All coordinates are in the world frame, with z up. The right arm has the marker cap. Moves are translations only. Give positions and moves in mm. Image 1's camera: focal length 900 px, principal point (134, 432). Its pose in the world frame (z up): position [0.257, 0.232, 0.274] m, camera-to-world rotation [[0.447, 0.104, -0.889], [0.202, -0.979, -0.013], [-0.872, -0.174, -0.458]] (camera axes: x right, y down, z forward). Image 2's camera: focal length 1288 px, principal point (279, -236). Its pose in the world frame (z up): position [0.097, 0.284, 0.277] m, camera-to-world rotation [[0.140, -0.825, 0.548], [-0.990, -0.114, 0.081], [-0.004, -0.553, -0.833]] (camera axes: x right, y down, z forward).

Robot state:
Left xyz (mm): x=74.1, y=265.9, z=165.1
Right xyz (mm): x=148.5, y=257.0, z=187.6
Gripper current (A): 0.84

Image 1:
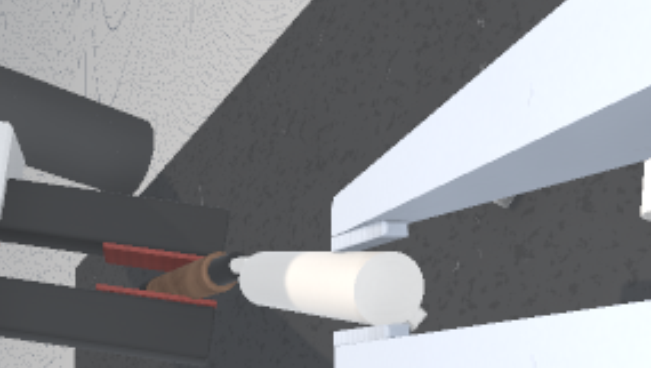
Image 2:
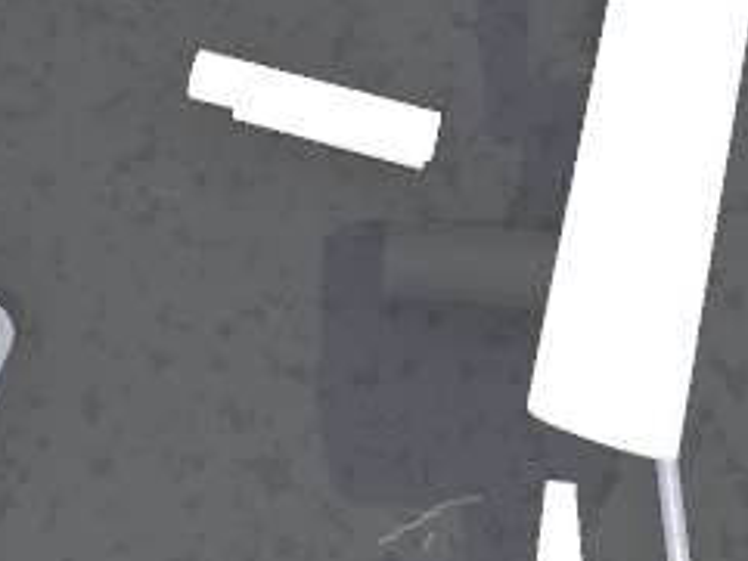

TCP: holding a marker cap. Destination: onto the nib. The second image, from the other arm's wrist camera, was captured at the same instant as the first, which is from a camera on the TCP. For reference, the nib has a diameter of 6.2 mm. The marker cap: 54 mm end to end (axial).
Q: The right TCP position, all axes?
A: x=148.5, y=257.0, z=187.6
